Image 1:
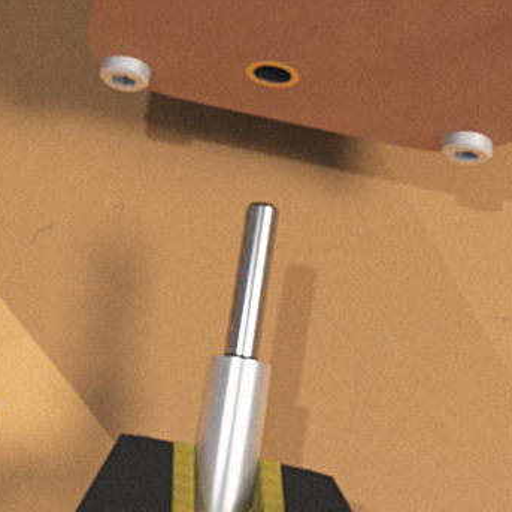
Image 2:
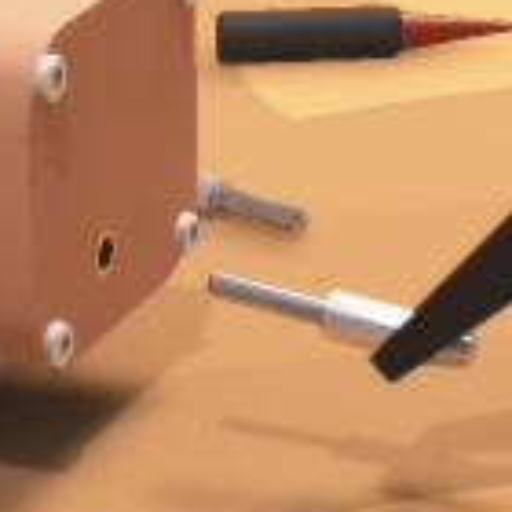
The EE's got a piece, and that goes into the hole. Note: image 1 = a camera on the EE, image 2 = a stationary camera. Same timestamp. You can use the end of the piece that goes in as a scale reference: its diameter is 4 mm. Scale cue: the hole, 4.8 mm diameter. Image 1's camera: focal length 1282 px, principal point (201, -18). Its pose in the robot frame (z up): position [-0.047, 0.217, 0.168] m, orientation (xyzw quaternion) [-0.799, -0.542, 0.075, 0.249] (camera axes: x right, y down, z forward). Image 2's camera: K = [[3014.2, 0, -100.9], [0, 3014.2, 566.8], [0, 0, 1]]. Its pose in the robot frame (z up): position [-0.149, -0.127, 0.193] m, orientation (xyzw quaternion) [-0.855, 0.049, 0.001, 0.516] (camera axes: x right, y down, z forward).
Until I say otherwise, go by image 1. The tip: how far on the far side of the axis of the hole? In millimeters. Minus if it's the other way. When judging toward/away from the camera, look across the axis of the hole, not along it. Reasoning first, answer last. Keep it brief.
Image 1: tip at (263, 205), hole at (272, 74)
Image 2: tip at (211, 282), hole at (105, 253)
Let g be the gap along the axis, d the offset away from image 1's camera, and s the offset to the right in image 1
s ≈ 1.2 mm
In image 1 it looks 15.3 mm out along the axis: 0.89 g + 0.45 d = 15.3
In image 2 it looks 1.8 mm across the axis (down is positive): 0.85 d - 0.53 s = 1.8
Solving: g = 15.7 mm, d = 2.9 mm
Final answer: 2.9

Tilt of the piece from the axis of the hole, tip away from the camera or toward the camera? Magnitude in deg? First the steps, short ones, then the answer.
If it were straight, the piece would be seen about 69° from end-on
It's seen about 76° from end-on
Its tail end leans 76 - 69 = 7° away from the camera, so its tip points toward the camera
Final answer: 7 degrees toward

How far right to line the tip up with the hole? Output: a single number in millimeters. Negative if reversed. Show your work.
Tip at (263, 205), hole at (272, 74)
Gap along the axis ≈ 15.6 mm
Pushed straight in, it lands at (281, 86)
Its miss has a component of 10.1 px right
Scale that way ≈ 8.2 px/mm
Offset = 10.1 / 8.2 = 1.2 mm
Final answer: -1.2
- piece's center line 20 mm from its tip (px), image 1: (237, 380)
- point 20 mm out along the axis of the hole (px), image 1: (248, 230)
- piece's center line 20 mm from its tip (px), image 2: (343, 318)
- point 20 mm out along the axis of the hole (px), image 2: (235, 273)
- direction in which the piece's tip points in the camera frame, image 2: [-0.88, -0.28, 0.37]
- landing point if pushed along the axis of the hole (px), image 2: (110, 266)

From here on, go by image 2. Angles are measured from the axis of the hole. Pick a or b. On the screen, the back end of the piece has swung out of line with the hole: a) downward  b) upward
a

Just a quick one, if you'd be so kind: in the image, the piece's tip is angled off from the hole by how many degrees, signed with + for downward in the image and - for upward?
-6°

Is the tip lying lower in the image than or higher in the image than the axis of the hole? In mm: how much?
1.8 mm lower
